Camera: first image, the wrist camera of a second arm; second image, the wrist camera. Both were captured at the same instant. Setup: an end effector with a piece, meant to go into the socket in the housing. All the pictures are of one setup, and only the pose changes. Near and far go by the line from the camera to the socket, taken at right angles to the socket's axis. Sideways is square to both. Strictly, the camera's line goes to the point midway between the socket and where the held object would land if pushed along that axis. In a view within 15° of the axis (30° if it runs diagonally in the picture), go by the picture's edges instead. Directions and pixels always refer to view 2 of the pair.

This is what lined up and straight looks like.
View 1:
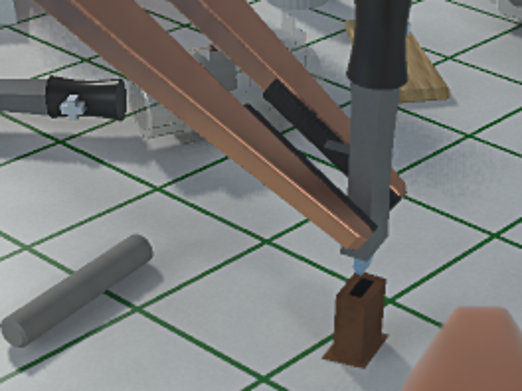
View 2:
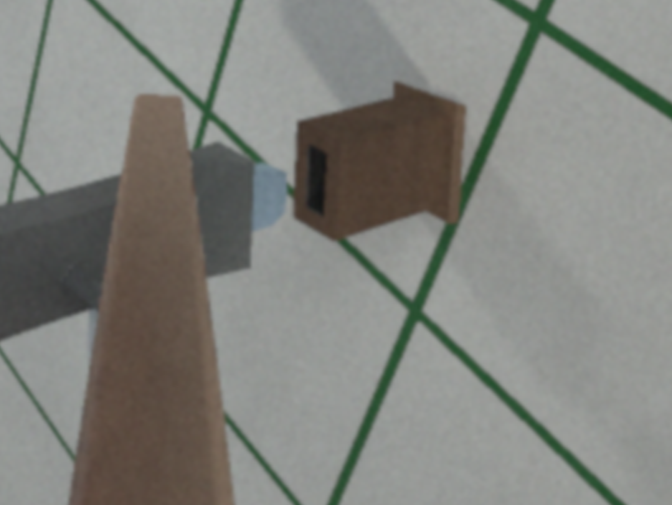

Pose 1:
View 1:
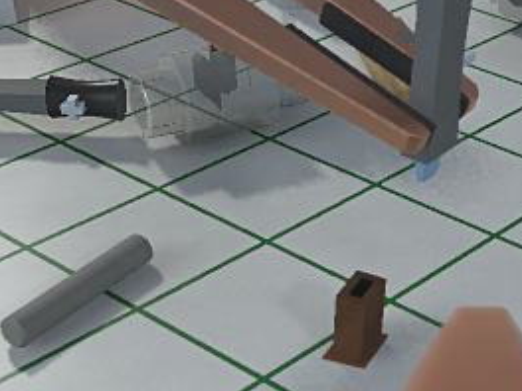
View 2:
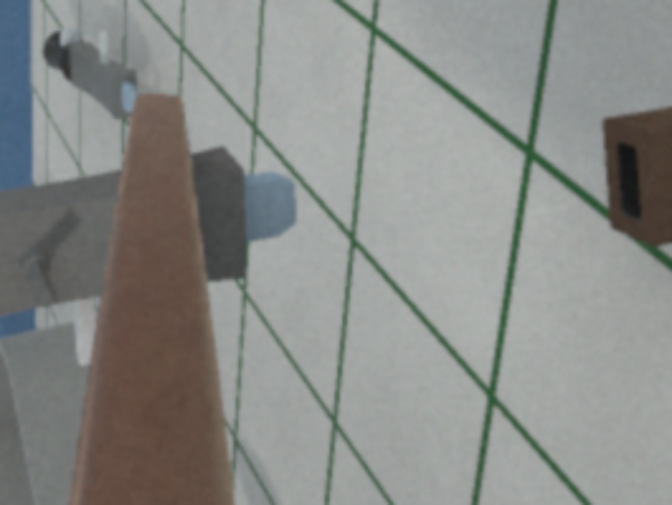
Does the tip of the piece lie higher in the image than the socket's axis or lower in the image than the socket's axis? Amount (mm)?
Higher, 3.4 mm

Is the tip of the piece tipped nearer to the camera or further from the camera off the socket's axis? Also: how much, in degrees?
0°

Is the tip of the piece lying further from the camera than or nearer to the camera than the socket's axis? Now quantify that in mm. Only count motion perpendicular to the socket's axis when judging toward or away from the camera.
Further, 10.1 mm

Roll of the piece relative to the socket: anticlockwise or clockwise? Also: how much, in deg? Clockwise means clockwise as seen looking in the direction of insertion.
Clockwise, 11°

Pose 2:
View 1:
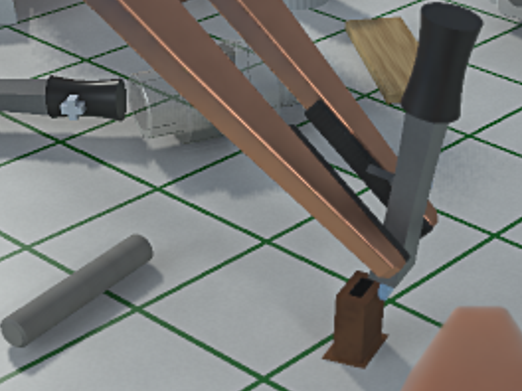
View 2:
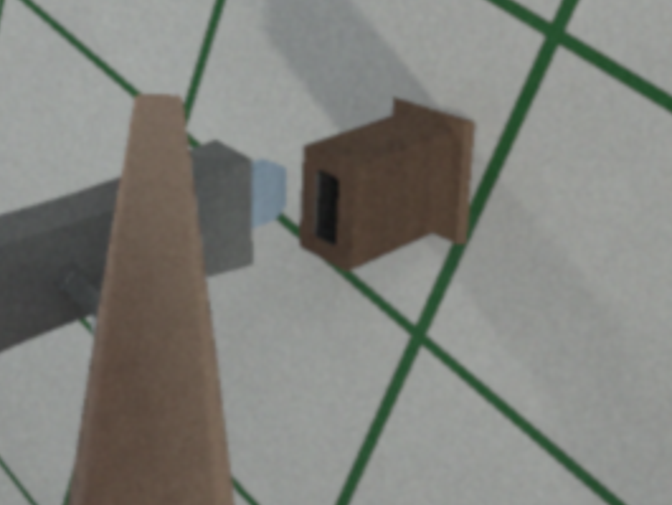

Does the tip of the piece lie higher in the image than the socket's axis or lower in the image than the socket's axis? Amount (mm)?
Higher, 3.3 mm

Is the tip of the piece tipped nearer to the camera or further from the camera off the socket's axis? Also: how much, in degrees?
Nearer, 7°

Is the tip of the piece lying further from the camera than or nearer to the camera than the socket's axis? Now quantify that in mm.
Further, 4.1 mm

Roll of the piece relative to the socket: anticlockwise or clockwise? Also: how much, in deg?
0°

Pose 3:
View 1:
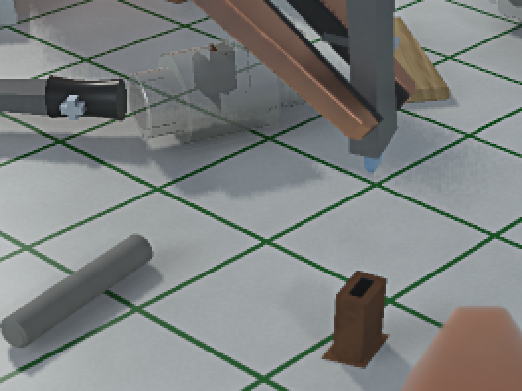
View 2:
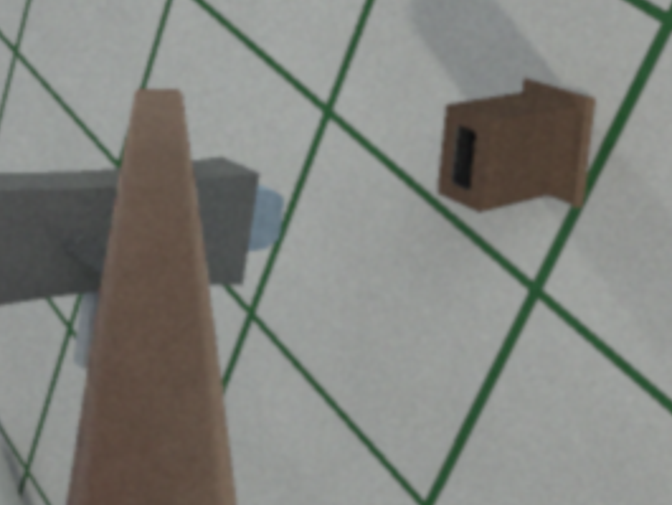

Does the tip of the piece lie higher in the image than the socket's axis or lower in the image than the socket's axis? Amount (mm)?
Lower, 1.8 mm

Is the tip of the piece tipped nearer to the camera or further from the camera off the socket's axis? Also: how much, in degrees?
Further, 5°

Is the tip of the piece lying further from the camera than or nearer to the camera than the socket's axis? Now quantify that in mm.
Further, 0.9 mm

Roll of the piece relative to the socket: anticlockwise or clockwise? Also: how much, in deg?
Anticlockwise, 2°

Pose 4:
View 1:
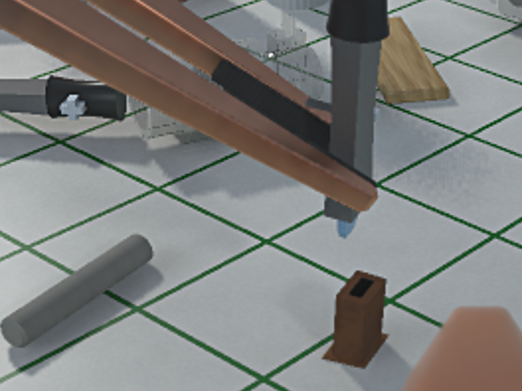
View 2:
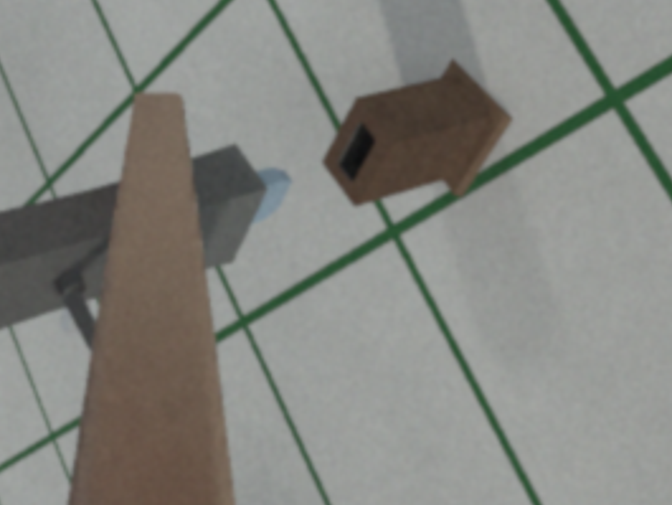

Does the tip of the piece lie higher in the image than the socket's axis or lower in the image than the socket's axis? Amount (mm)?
Lower, 1.6 mm

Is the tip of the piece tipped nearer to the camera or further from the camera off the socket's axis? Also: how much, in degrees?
0°

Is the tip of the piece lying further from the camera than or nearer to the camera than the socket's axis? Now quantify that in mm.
Nearer, 3.1 mm

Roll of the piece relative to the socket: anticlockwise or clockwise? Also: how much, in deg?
Anticlockwise, 1°
